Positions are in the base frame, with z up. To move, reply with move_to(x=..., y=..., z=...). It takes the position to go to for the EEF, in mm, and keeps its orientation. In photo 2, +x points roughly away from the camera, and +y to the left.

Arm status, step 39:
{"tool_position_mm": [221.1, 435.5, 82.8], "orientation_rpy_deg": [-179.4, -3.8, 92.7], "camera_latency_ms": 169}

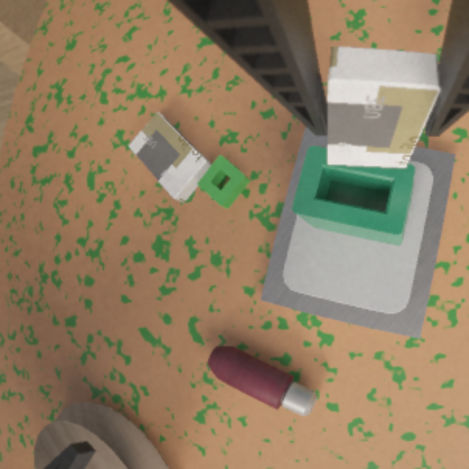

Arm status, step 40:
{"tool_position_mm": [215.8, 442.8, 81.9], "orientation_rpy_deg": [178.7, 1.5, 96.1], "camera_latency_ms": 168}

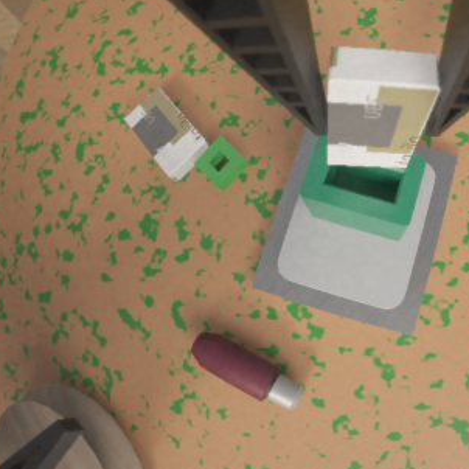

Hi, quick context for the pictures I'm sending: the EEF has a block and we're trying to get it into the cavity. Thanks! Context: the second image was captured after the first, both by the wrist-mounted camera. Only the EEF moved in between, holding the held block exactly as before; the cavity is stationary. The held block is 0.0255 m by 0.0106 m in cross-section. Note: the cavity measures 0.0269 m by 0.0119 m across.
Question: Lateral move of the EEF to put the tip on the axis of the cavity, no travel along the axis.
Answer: move_to(x=212.4, y=443.5, z=81.9)
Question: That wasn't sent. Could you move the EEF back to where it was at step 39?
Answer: move_to(x=221.1, y=435.5, z=82.8)
